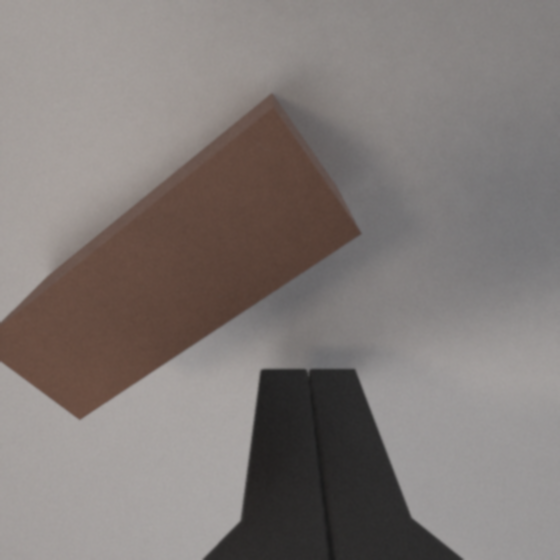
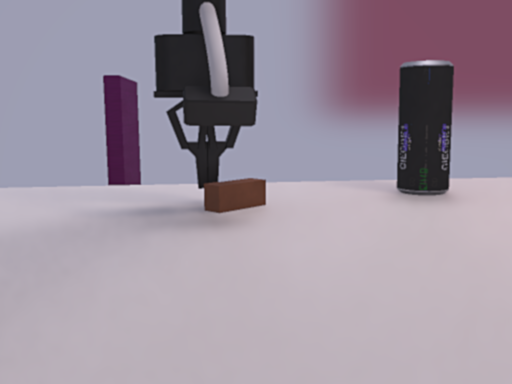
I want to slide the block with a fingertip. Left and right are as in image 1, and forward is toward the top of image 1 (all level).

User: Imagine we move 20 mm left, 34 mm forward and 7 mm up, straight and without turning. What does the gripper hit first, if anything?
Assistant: The block

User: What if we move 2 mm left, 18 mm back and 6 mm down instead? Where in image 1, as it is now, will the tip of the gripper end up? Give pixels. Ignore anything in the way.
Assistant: (294, 445)
